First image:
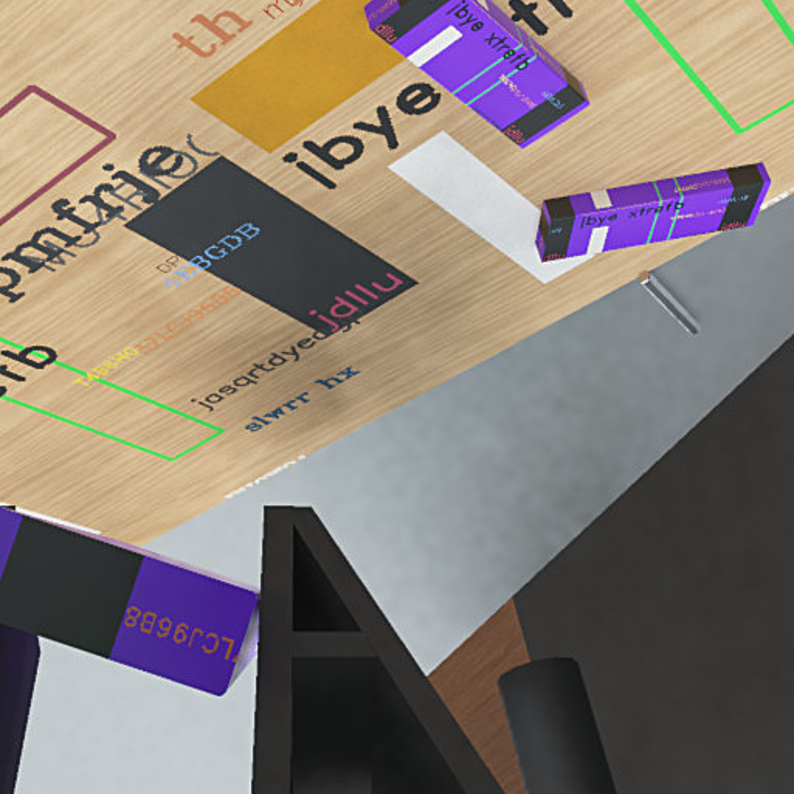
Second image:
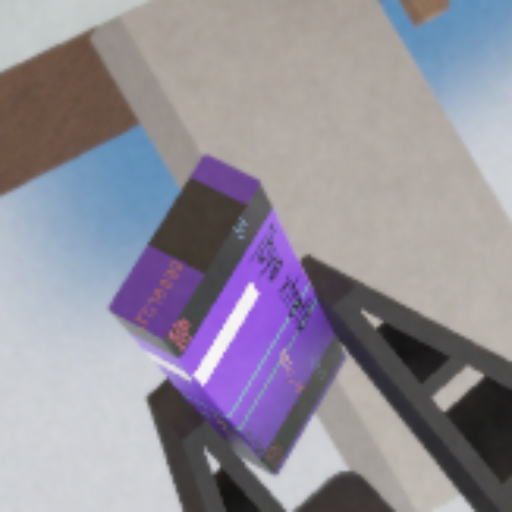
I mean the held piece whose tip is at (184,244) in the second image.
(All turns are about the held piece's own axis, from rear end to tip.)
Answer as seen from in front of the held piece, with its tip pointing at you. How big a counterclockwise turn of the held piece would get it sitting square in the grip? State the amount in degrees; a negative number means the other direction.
-18
